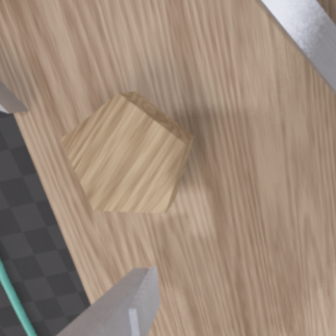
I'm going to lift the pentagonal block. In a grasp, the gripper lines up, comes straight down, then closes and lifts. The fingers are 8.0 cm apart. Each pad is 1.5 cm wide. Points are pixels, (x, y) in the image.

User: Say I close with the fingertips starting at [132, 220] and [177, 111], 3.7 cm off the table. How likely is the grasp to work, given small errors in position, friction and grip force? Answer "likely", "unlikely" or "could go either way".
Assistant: could go either way
